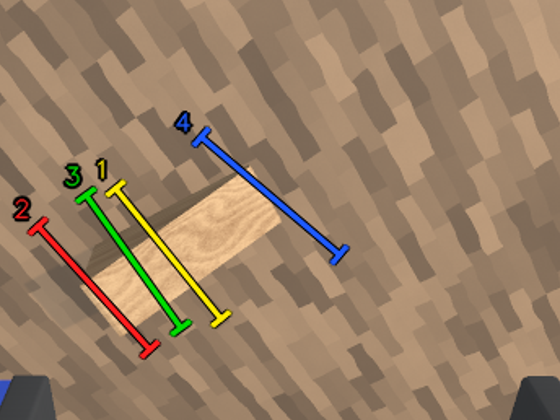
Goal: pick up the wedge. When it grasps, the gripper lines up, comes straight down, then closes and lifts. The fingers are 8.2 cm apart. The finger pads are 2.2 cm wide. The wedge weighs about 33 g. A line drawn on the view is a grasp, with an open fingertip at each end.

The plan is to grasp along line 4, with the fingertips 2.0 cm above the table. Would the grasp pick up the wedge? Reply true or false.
false
